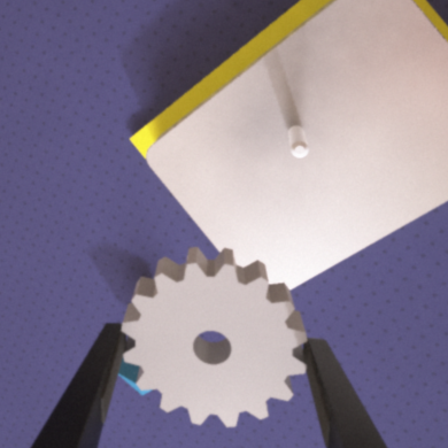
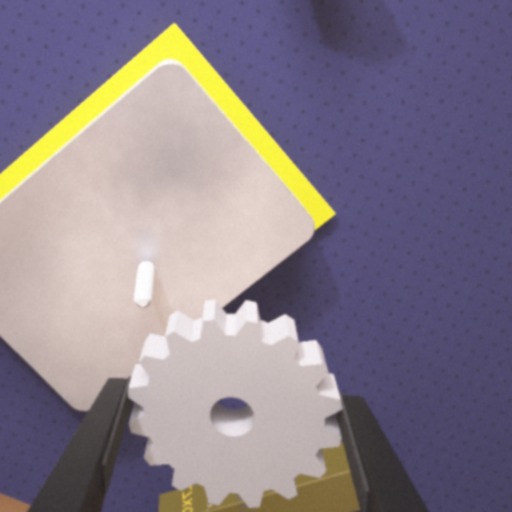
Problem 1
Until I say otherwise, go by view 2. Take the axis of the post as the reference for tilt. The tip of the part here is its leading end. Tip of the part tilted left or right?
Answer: Right
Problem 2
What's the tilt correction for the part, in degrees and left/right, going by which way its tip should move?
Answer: 7° left
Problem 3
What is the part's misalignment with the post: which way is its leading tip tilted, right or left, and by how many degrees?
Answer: Right, 7 degrees
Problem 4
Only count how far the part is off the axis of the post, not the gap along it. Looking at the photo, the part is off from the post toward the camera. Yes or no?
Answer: Yes
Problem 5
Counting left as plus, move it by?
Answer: 25.1 mm
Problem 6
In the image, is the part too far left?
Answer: No
